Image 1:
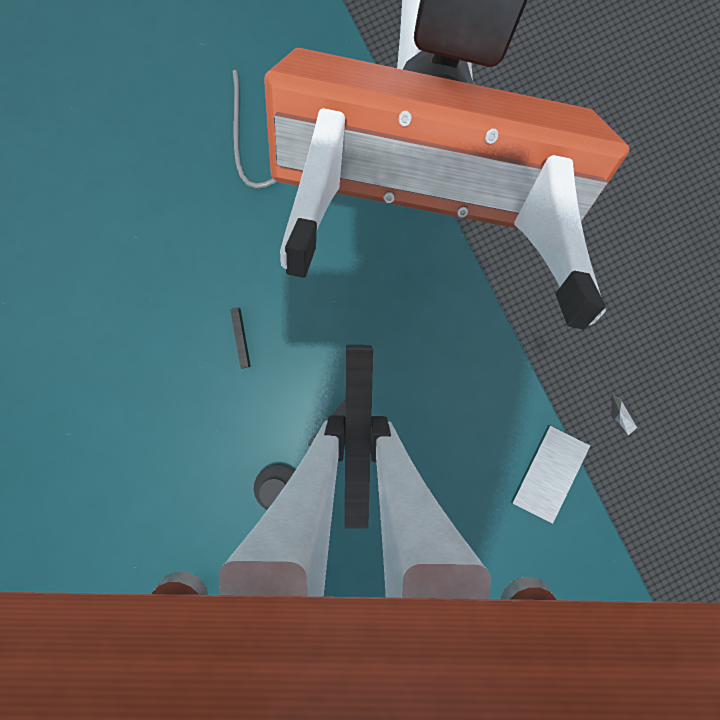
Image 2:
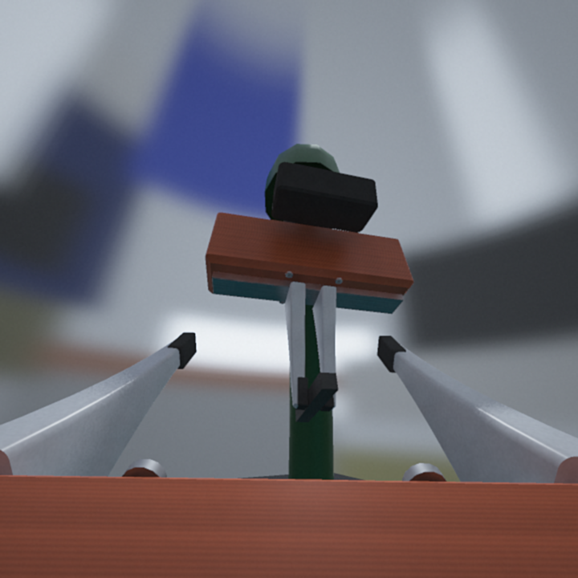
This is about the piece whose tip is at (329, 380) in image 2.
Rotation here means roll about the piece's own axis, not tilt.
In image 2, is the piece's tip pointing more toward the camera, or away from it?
toward
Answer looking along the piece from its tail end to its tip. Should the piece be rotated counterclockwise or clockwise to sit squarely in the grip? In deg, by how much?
2° counterclockwise
